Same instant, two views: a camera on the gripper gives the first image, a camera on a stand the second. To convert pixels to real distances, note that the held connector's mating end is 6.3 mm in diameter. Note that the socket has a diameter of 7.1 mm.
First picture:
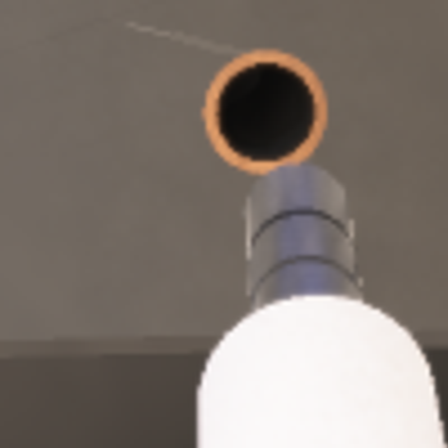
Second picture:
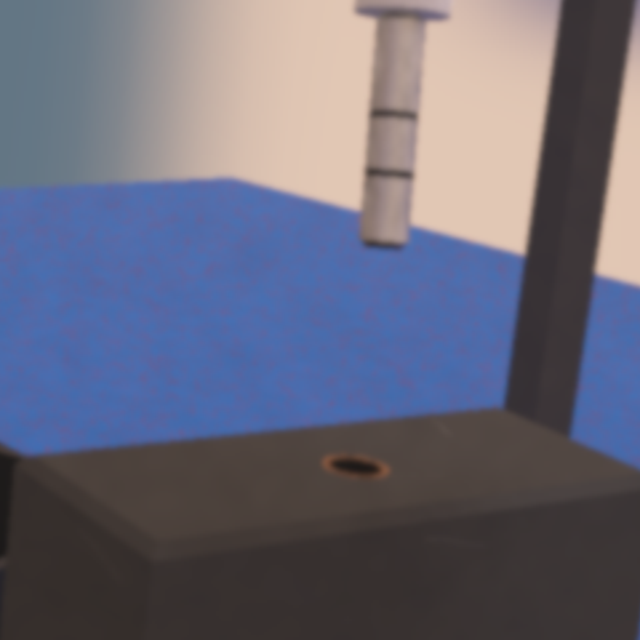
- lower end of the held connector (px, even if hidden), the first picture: (296, 206)
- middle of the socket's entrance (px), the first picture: (265, 112)
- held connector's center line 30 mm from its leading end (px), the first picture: (316, 405)
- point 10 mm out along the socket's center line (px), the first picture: (284, 133)
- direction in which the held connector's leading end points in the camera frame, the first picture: [-0.03, -0.42, 0.91]
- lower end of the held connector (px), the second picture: (383, 248)
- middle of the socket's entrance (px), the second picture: (355, 466)
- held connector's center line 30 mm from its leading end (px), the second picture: (401, 14)
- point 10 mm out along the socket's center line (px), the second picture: (364, 392)
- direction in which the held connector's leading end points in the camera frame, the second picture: [-0.08, 1.00, -0.01]
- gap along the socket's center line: 28.4 mm
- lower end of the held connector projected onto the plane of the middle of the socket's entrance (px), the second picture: (356, 460)
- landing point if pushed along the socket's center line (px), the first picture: (242, 139)
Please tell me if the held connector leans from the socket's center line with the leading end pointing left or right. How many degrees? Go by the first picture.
right, 5°
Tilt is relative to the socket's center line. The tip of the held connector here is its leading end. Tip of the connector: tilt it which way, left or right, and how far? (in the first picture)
5° to the left
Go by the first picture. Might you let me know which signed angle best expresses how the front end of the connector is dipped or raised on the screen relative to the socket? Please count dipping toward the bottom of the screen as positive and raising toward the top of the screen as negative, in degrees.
-10°
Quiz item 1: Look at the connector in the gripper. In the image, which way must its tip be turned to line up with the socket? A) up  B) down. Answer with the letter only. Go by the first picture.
B
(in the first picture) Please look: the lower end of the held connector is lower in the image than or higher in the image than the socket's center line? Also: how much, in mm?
lower, 1.8 mm
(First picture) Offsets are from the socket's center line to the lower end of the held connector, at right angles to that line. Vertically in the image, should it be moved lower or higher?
Higher
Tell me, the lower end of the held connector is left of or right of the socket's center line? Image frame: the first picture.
left
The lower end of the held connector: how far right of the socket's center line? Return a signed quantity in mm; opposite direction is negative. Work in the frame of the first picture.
-1.6
